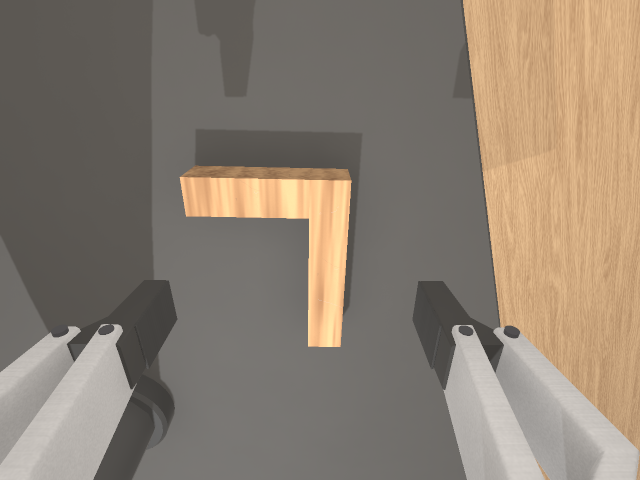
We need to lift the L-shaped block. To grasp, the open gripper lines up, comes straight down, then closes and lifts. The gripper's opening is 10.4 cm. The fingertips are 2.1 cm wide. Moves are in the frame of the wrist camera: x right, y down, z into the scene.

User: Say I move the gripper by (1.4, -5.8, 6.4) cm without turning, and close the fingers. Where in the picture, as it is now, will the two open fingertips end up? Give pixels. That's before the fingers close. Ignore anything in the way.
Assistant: (241, 187) and (409, 188)

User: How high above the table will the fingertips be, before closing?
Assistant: 1.5 cm

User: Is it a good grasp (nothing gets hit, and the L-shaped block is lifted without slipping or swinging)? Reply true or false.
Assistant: false

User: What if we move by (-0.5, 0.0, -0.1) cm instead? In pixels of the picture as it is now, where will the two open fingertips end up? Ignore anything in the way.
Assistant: (159, 300) and (403, 301)

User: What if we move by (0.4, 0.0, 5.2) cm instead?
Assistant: (218, 284) and (396, 284)

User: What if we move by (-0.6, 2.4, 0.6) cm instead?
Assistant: (165, 352) and (398, 352)

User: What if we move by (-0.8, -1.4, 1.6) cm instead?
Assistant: (170, 265) and (389, 266)

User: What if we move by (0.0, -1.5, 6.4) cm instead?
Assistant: (218, 258) and (386, 258)

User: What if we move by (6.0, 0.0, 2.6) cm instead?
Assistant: (313, 291) and (518, 291)

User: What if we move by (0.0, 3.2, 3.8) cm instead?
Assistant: (203, 346) and (395, 347)

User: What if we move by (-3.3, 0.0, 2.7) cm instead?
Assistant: (130, 290) and (335, 291)
